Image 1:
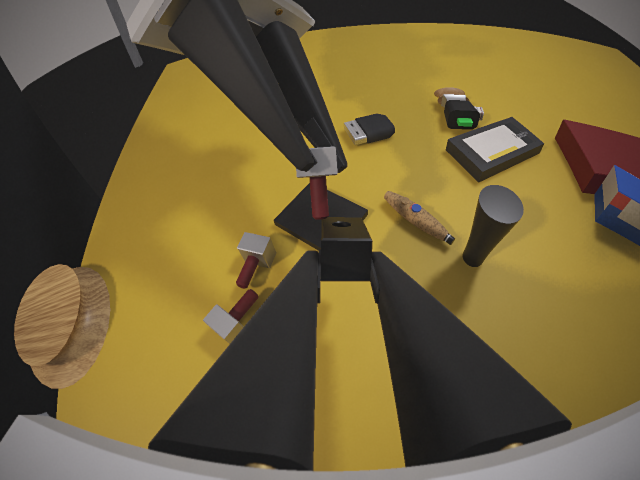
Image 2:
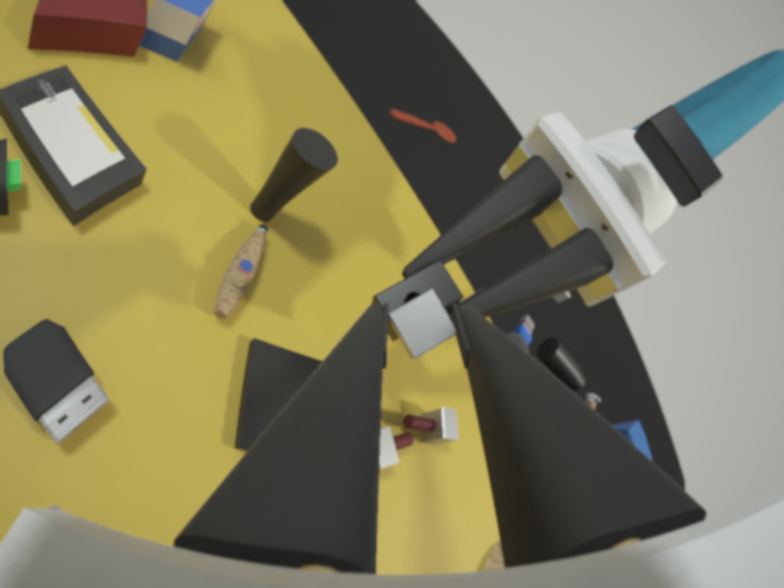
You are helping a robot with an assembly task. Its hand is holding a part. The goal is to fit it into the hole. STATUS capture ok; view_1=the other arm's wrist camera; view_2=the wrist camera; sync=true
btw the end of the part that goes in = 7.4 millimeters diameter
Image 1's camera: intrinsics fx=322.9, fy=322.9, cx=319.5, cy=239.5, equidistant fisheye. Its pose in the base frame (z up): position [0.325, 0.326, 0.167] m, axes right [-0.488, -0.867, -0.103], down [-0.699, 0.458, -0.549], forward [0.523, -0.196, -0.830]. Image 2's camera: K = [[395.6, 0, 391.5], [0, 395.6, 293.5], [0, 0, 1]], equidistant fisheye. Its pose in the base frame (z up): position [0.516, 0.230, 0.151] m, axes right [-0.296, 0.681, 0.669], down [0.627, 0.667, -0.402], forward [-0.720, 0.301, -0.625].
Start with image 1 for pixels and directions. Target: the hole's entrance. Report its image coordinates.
(341, 224)

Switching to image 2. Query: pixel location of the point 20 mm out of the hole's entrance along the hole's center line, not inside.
(423, 288)

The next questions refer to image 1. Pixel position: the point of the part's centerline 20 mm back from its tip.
(317, 174)

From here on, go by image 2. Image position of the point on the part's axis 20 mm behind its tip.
(419, 325)

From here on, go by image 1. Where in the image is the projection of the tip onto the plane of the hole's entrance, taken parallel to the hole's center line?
(320, 220)

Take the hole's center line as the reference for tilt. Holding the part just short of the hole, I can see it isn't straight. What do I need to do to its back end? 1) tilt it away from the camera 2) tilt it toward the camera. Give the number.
2

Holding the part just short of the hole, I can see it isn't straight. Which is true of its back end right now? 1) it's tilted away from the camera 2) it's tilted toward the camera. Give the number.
1

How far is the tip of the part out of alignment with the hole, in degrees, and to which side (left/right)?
5 degrees, right

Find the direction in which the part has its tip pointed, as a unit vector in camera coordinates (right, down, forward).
[0.08, 0.98, 0.19]

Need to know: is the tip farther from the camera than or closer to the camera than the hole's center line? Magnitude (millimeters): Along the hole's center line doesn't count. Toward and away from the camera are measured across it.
5.6 mm farther

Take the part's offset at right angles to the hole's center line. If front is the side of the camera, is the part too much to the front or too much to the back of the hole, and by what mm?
Too much to the back, 5.6 mm.

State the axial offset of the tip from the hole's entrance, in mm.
0.8

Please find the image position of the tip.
(320, 218)

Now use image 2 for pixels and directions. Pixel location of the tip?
(413, 327)

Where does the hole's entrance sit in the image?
(414, 302)

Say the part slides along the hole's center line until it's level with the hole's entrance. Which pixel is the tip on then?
(413, 327)

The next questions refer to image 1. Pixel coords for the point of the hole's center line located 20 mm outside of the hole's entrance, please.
(342, 178)

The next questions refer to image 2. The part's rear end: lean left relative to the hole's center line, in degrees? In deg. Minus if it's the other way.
4

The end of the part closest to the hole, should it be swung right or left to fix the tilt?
It should be swung left.
